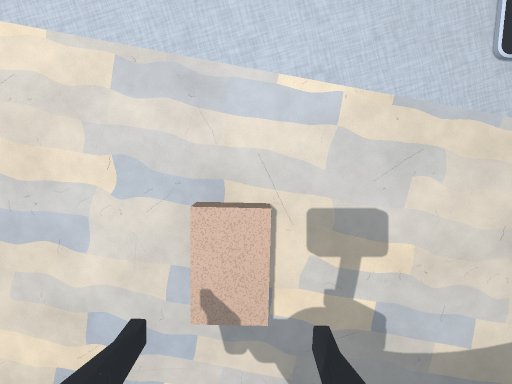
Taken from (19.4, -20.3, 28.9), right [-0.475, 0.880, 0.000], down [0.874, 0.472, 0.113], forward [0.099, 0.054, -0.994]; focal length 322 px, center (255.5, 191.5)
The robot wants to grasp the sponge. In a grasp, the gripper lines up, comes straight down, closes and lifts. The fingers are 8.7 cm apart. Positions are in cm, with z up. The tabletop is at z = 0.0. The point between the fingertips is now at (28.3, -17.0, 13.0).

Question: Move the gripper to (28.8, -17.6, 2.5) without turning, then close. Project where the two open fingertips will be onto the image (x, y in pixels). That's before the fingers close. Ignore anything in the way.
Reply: (179, 265) and (282, 269)

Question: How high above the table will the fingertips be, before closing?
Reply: 2.5 cm

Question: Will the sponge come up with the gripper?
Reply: Yes
